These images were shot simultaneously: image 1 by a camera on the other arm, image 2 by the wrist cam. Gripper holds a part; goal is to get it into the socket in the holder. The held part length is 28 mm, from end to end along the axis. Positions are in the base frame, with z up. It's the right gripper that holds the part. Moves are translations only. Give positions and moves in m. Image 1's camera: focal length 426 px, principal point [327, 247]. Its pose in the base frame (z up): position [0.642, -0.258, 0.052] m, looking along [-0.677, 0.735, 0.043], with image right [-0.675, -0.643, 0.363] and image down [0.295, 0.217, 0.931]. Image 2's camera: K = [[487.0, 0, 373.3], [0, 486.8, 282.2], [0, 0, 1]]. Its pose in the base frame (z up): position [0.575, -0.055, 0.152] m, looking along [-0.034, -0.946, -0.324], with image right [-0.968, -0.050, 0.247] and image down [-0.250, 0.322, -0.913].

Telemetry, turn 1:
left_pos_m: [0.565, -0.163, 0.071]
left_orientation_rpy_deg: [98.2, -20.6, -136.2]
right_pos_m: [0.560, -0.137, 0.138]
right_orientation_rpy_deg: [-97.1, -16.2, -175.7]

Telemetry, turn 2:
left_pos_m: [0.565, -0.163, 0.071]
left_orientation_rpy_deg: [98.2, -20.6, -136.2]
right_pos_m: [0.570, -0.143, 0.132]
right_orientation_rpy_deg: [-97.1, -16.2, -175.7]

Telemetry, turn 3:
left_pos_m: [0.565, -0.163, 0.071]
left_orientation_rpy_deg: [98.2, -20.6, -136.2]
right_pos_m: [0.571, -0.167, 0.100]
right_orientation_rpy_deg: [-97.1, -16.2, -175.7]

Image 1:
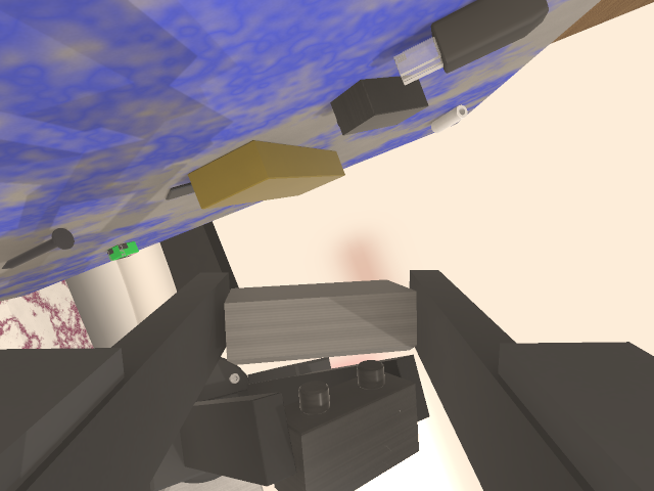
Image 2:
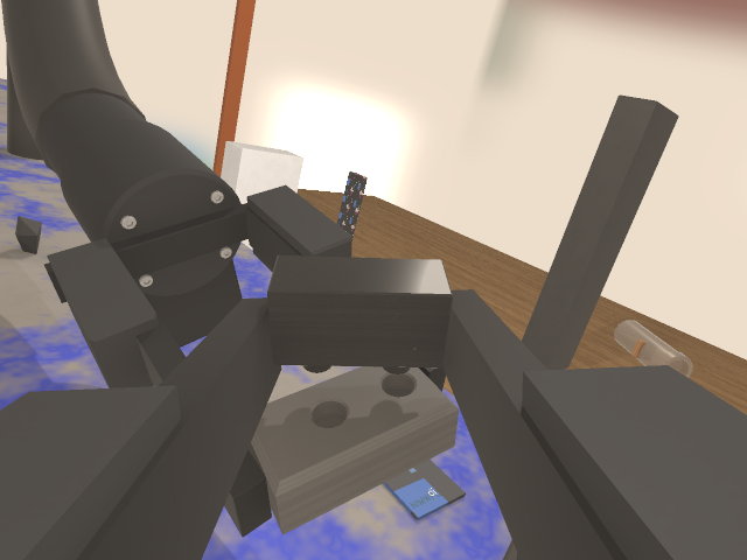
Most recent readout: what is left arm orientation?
[98.2, -20.6, -136.2]
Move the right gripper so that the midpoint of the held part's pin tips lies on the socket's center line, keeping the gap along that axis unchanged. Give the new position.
[0.569, -0.163, 0.100]
